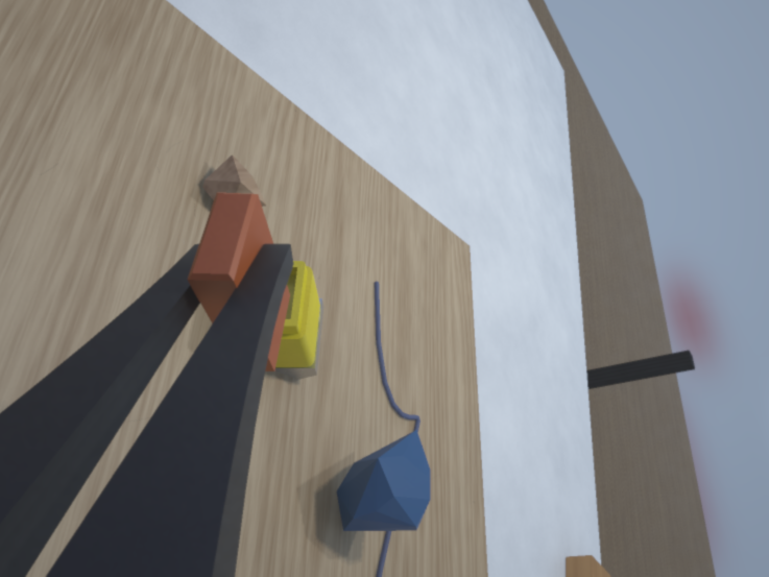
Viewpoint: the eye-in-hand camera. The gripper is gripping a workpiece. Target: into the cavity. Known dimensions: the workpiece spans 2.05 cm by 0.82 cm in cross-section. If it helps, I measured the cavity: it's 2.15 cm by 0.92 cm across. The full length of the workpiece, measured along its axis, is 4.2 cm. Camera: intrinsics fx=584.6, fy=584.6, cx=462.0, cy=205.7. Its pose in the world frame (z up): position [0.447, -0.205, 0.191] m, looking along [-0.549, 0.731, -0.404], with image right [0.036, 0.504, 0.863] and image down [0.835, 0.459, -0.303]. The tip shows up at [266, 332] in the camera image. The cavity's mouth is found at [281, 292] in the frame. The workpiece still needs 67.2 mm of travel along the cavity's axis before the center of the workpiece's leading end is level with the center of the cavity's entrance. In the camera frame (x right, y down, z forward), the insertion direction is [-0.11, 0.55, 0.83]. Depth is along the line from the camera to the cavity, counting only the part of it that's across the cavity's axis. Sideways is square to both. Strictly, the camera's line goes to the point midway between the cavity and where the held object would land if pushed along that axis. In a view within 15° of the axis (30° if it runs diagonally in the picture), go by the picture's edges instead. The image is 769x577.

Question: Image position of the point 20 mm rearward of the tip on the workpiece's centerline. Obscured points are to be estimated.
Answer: [248, 291]

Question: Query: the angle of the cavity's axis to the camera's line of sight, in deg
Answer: 27

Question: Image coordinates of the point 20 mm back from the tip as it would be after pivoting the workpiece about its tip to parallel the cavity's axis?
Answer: [250, 298]

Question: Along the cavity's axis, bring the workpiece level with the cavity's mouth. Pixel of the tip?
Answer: [299, 405]

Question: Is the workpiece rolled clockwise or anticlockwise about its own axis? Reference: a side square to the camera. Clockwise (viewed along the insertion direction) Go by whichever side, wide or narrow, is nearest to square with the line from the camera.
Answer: Clockwise

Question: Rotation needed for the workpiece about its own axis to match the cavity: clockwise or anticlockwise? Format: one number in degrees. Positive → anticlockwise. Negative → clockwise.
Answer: 2

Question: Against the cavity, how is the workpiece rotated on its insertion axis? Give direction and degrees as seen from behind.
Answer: Clockwise 2°

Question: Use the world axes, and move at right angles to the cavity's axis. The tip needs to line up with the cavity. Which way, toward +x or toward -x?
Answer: -x

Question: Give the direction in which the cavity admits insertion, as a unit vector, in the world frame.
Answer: [0.00, 0.80, -0.59]

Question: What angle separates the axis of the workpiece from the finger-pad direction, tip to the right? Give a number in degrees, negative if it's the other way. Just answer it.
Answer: -4

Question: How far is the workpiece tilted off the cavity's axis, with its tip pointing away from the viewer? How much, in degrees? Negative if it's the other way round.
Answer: -6

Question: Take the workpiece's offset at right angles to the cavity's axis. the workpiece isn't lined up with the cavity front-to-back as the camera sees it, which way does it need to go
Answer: back, away from the camera

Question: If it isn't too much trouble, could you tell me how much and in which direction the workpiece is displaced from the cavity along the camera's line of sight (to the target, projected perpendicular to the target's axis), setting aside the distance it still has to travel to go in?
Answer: 42.8 mm toward the camera

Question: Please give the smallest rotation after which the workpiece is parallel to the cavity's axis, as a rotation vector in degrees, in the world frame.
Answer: [-2, 3, 4]
